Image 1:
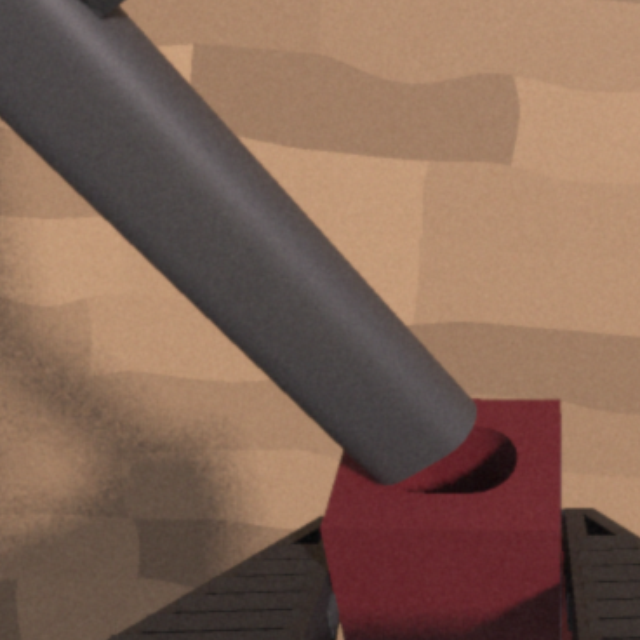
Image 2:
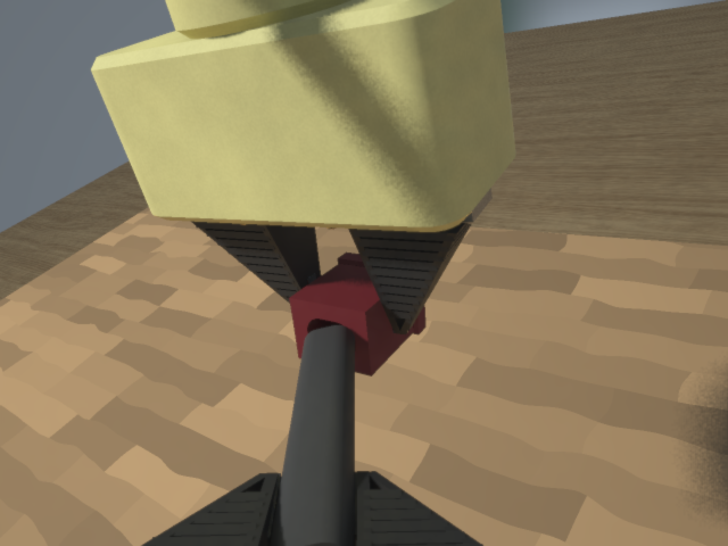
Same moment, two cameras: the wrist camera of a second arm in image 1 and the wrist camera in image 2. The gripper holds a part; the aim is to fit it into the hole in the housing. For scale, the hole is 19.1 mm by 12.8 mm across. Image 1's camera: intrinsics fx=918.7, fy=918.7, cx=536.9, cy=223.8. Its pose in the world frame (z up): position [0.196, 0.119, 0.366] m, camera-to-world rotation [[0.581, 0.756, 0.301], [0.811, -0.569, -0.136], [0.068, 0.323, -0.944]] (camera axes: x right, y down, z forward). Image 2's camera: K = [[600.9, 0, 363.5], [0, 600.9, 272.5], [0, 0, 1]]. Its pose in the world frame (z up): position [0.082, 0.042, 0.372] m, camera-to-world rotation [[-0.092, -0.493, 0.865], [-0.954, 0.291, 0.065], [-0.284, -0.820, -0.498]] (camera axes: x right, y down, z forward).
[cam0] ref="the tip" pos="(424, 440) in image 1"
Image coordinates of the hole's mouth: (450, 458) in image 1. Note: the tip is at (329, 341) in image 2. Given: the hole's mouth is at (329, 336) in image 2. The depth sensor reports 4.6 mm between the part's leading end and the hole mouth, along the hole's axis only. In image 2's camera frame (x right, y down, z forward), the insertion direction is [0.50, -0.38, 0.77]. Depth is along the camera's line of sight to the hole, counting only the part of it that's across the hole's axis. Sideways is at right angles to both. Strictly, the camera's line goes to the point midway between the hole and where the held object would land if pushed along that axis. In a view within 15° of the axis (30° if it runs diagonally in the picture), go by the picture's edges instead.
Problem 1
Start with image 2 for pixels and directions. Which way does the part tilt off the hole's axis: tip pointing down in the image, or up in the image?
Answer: Up

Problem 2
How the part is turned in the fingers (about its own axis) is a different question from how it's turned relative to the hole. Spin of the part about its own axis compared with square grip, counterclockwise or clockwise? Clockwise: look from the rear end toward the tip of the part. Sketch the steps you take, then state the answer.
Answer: Across its tip, its midline runs from (305, 347) to (354, 336)
Square in the fingers, that would run from (304, 342) to (355, 341)
So it's rolled about 13° counterclockwise
Answer: Counterclockwise

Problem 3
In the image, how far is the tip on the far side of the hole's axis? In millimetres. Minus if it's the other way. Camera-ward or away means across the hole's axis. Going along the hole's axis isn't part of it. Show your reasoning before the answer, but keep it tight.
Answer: Image 2: tip at (329, 341), hole at (329, 336)
Image 1: tip at (424, 440), hole at (450, 458)
Let g be the gap along the axis, d the offset away from image 2's camera, and s the offset downward in image 2
s ≈ 1.3 mm
In image 2 it looks 1.2 mm out along the axis: 0.71 g + 0.7 d = 1.2
In image 1 it looks -3.2 mm across the axis (right is positive): 0.84 d - 0.53 s = -3.2
Solving: g = 4.6 mm, d = -3.0 mm
Answer: -3.0

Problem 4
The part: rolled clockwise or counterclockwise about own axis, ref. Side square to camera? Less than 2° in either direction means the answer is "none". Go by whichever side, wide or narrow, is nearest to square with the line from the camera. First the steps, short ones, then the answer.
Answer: Across its tip, its midline runs from (305, 347) to (354, 336)
Square to the camera, that would run from (304, 339) to (354, 343)
So it's rolled about 19° counterclockwise
Answer: Counterclockwise

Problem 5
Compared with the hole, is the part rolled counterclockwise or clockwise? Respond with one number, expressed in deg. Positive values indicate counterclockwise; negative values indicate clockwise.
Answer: 9

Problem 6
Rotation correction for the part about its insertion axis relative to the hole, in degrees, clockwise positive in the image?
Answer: +9

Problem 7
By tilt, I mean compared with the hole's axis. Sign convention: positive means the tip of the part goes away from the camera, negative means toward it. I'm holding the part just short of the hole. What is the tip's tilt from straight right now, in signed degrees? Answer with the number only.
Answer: 25

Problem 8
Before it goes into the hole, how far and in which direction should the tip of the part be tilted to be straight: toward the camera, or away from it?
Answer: 25° toward the camera
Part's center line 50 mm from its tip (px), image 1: (162, 168)
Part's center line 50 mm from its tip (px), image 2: (321, 433)
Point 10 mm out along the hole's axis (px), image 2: (313, 350)
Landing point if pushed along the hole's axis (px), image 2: (336, 335)
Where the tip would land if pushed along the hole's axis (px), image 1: (427, 464)

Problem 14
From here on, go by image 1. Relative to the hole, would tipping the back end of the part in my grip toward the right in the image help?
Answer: Yes

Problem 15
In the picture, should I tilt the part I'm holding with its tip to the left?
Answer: Yes
